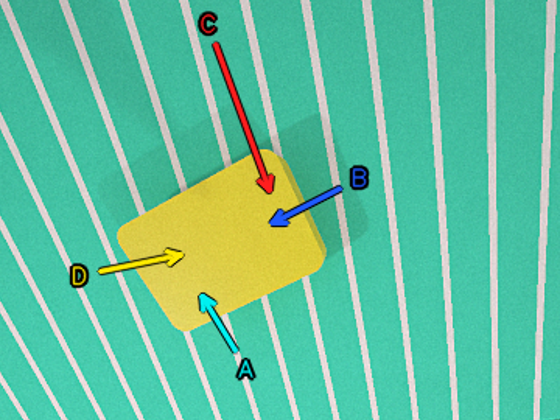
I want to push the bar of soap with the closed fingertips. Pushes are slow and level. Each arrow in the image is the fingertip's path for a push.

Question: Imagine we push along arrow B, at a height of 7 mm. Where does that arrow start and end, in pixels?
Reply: From [339, 188] to [272, 222]

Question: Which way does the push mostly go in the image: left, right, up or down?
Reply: left

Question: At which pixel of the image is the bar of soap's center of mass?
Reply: [228, 246]

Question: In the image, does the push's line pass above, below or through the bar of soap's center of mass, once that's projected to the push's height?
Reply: Through it

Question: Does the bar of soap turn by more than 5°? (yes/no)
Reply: no
